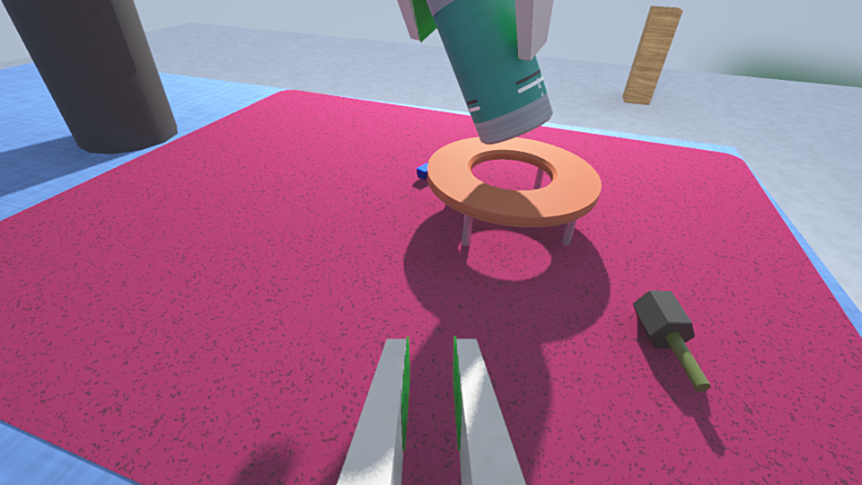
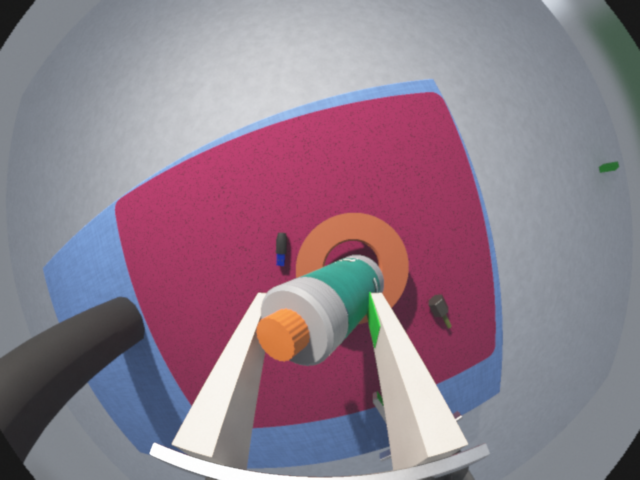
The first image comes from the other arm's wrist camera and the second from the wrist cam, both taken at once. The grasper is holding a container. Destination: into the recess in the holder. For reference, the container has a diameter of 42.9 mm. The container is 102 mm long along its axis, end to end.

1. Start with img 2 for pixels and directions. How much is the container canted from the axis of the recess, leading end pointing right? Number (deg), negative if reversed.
+29.7
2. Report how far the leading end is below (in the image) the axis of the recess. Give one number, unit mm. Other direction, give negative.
+5
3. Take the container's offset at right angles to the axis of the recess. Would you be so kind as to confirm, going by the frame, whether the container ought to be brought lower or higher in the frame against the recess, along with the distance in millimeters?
Higher, 5 mm
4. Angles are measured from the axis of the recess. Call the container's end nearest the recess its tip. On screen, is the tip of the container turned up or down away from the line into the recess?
up
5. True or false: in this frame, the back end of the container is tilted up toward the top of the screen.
False
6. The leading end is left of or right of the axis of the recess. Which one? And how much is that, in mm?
1 mm right
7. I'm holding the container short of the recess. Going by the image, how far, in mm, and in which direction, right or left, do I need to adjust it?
1 mm, left
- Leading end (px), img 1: (517, 130)
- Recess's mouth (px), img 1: (512, 168)
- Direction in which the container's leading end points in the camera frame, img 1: [0.40, 0.85, 0.33]
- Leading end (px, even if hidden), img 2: (358, 281)
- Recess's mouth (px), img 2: (352, 269)
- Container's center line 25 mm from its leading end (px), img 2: (346, 290)
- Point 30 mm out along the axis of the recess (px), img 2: (358, 276)
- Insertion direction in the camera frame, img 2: [0.00, -0.07, 1.00]
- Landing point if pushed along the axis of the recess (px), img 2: (353, 274)
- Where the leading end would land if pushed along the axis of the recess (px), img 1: (510, 171)
